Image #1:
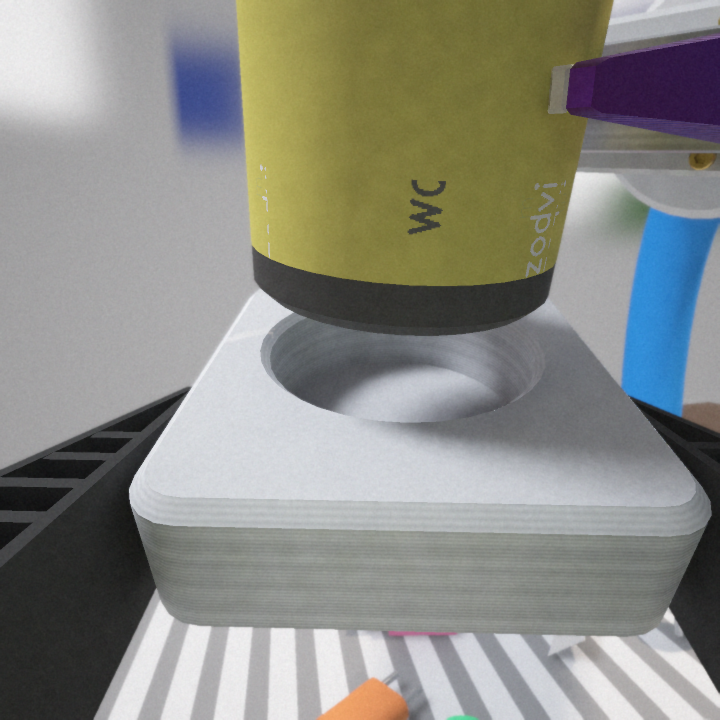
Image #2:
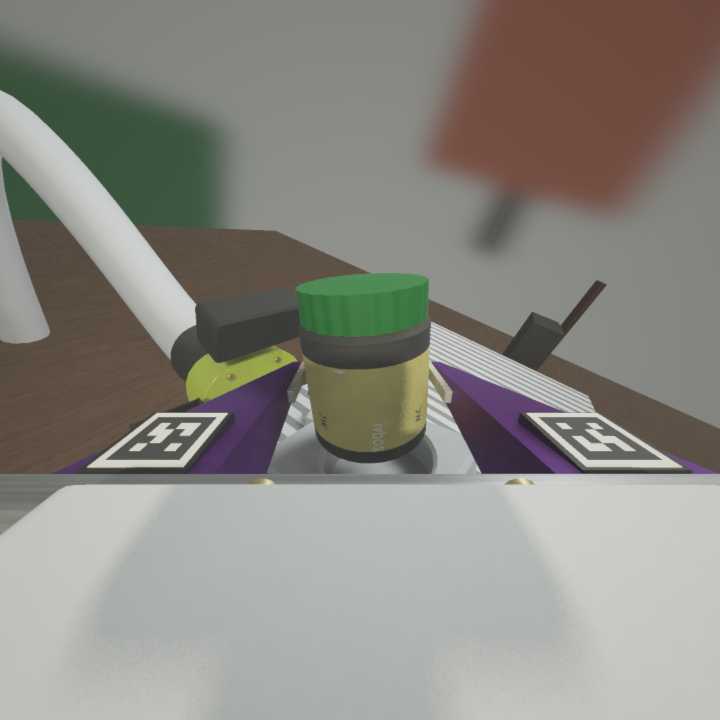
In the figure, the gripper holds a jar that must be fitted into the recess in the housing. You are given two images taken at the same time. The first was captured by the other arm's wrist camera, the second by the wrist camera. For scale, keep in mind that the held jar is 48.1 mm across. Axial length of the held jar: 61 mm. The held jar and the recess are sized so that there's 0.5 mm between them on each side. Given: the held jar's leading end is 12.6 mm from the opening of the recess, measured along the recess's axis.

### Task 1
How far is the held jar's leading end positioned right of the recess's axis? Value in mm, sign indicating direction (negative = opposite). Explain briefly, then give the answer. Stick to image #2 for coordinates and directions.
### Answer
Leading end at [369, 423], recess at [376, 451]
Gap along the axis ≈ 12.6 mm
Pushed straight in, it lands at [371, 446]
Its miss has a component of 4.8 px left
Scale that way ≈ 2.21 px/mm
Offset = 4.8 / 2.21 = 2.2 mm
=> -2.2

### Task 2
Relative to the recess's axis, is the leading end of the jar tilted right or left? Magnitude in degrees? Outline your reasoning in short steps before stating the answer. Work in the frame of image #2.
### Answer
Leading end at [369, 423]
50 mm back along its center line: [363, 313]
If it were straight, that would be at [362, 312]
The difference has a component of 0.4 px right
At about 2.7 px/mm, that's 0.4 / 2.7 = 0.1 mm
Its tail end leans asin(0.1 / 50) = 0° that way
=> 0°

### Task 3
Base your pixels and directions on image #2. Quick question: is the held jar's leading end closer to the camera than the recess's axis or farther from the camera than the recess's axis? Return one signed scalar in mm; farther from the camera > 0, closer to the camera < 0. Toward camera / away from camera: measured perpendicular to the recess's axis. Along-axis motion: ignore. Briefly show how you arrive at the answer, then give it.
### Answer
Image #2: leading end at [369, 423], recess at [376, 451]
Image #1: leading end at [398, 284], recess at [401, 341]
Let g be the gap along the axis, d the offset away from image #2's camera, and s the offset to the right in image #2
s ≈ -2.2 mm
In image #2 it looks 11.5 mm out along the axis: 0.75 g + 0.66 d + 0.01 s = 11.5
In image #1 it looks 9.7 mm out along the axis: 0.9 g - 0.3 d + 0.32 s = 9.7
Solving: g = 12.6 mm, d = 3.1 mm
=> 3.1

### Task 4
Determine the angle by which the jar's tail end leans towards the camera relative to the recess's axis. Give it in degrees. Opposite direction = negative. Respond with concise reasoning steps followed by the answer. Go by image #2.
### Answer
If it were straight, the jar would be seen about 54° from end-on
It's seen about 51° from end-on
Its tail end leans 54 - 51 = 3° closer to the camera, so its leading end points farther from the camera
=> 3

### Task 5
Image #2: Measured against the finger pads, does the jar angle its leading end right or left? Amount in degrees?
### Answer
4° right

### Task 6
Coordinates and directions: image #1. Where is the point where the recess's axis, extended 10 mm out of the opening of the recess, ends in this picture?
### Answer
[402, 291]

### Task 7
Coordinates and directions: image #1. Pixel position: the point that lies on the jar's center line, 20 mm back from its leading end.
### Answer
[408, 156]

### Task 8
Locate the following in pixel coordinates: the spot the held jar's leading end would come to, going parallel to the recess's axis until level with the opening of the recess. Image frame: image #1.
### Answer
[396, 350]

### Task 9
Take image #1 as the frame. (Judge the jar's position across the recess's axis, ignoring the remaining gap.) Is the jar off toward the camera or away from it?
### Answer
toward

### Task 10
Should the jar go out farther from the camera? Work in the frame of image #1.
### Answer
Yes

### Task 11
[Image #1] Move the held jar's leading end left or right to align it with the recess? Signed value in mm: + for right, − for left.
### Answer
0.7

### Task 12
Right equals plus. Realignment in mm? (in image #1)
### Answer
0.7 mm
